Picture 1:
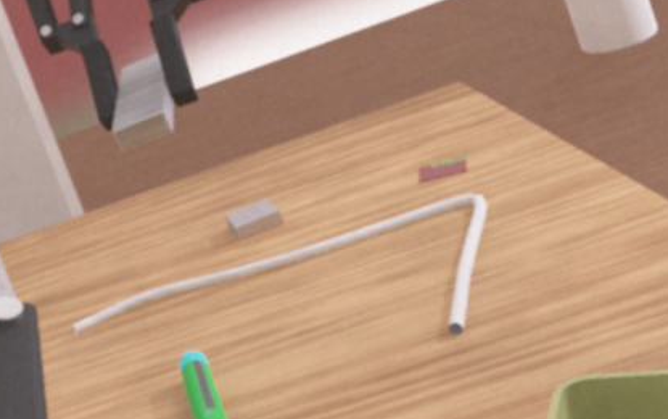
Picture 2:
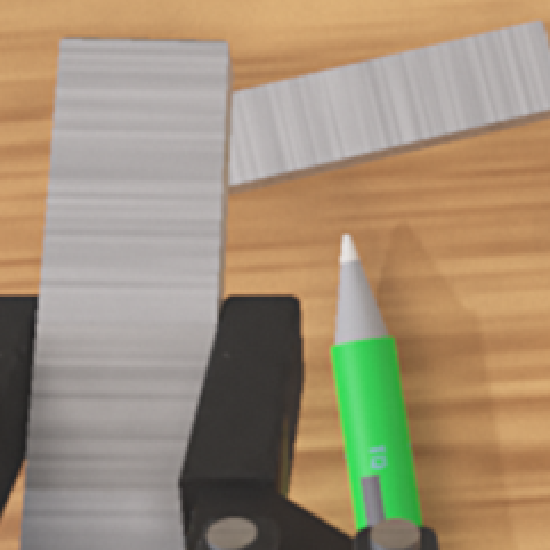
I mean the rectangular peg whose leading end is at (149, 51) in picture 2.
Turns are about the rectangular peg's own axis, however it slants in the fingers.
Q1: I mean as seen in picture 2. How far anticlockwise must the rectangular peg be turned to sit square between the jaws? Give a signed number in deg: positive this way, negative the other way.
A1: 3
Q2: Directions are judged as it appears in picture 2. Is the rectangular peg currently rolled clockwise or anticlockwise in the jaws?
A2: Clockwise
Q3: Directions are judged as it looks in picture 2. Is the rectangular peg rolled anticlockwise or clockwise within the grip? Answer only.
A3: Clockwise
